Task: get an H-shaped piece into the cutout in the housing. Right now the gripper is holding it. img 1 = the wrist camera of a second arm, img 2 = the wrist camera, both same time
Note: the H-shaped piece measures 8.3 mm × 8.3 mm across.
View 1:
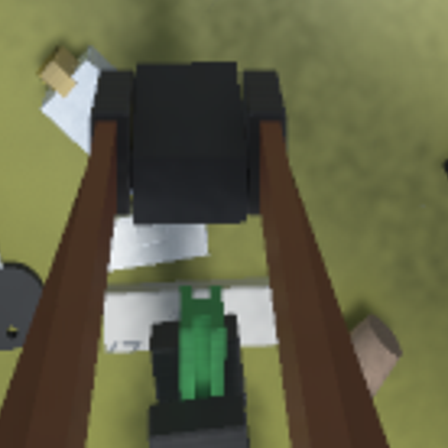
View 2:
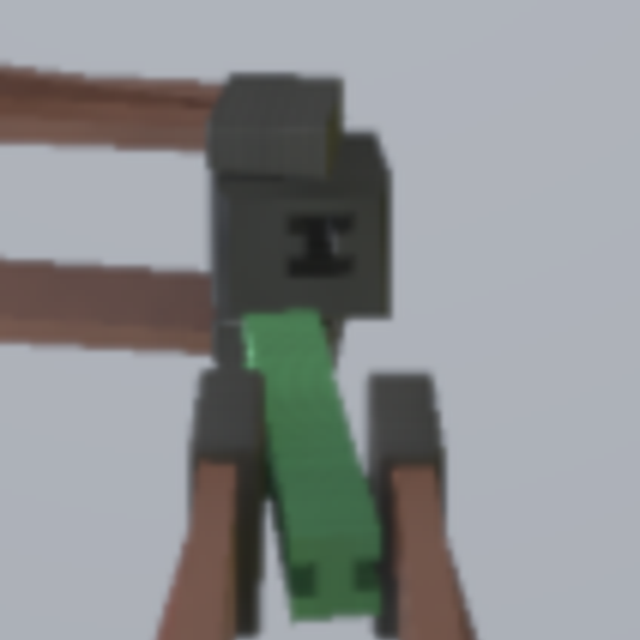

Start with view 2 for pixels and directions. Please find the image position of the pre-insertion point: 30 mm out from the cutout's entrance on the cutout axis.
[352, 380]
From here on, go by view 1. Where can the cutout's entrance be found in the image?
[196, 169]
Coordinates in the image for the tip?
[201, 306]
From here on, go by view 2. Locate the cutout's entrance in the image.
[319, 245]
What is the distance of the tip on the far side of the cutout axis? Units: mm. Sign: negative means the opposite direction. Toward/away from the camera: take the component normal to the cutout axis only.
-2.4
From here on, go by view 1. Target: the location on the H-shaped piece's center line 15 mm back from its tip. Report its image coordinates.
[201, 364]
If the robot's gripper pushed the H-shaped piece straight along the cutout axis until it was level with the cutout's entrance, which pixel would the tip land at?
[203, 202]
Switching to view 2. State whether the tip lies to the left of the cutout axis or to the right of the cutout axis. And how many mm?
7.1 mm left
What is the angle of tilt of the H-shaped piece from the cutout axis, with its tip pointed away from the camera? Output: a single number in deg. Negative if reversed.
0.5
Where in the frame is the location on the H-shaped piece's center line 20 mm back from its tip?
[306, 454]
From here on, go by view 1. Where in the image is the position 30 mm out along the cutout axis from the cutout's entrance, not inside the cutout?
[194, 293]
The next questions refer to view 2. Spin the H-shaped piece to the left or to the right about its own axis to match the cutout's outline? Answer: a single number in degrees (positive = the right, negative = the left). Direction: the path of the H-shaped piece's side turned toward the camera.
0.0
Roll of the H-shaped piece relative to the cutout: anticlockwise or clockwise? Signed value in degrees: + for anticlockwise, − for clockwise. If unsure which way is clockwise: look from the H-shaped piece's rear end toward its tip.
0.0
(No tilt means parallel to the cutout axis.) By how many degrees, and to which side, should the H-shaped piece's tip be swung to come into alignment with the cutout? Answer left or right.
2.1 degrees, right
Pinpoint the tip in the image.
[281, 347]
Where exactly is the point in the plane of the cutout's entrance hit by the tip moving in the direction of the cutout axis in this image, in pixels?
[262, 240]
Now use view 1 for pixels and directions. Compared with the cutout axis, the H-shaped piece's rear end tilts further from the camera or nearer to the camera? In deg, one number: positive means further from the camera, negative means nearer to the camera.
2.0
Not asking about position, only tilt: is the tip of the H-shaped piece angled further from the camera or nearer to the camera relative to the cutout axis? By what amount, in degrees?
2.0 degrees nearer
